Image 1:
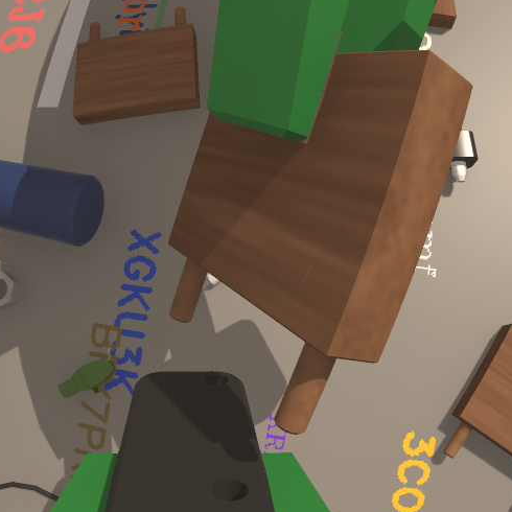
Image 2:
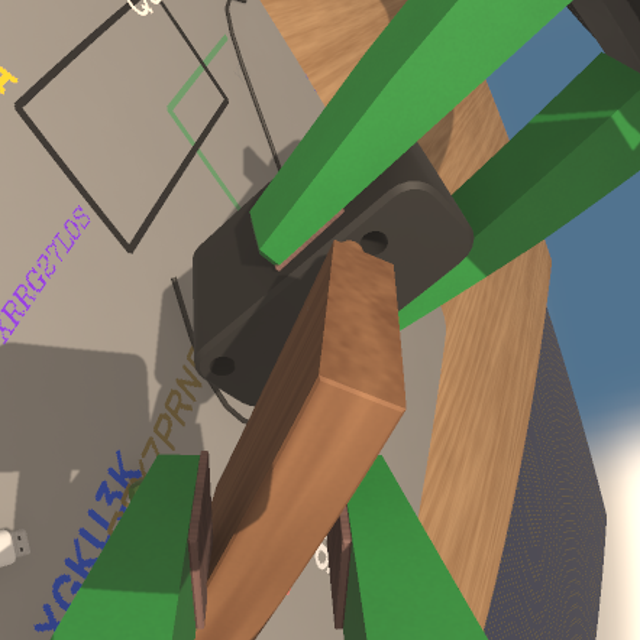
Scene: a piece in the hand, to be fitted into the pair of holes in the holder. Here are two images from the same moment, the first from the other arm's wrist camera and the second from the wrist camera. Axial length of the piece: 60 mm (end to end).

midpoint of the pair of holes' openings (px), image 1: [221, 424]
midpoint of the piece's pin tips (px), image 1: [224, 363]
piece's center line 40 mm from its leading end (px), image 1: [292, 167]
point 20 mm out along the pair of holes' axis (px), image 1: [223, 333]
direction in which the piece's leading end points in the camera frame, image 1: [-0.30, 0.93, 0.22]
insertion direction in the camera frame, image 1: [0.00, 0.97, 0.23]
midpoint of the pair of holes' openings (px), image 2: [294, 308]
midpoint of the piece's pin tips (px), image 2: [303, 347]
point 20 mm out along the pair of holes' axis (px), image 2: [306, 369]
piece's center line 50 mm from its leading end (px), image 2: [275, 509]
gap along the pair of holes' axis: 14 mm
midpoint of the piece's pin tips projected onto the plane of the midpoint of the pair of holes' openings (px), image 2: [294, 307]
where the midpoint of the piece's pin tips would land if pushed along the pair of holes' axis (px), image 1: [222, 425]
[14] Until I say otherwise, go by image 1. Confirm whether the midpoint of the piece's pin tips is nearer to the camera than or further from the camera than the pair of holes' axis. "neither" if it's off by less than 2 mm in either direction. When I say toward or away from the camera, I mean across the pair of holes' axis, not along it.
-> neither
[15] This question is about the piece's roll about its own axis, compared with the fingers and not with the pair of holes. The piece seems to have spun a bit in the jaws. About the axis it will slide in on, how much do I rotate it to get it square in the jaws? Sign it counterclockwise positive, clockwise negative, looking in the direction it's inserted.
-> 21°
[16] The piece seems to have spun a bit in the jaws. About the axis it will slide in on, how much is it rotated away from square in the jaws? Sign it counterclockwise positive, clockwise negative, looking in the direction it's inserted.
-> -21°
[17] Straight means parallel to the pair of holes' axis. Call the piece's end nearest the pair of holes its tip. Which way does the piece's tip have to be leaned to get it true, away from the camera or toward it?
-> Away
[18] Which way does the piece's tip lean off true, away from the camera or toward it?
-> Toward
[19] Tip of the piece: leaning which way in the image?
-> Left
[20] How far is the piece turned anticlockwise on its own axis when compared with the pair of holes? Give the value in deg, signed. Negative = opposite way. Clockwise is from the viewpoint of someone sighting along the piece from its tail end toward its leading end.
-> 24
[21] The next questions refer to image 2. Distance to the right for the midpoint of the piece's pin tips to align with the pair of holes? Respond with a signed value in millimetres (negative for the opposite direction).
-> 0
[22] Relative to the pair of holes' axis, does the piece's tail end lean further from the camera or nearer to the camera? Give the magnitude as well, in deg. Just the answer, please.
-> nearer, 15°
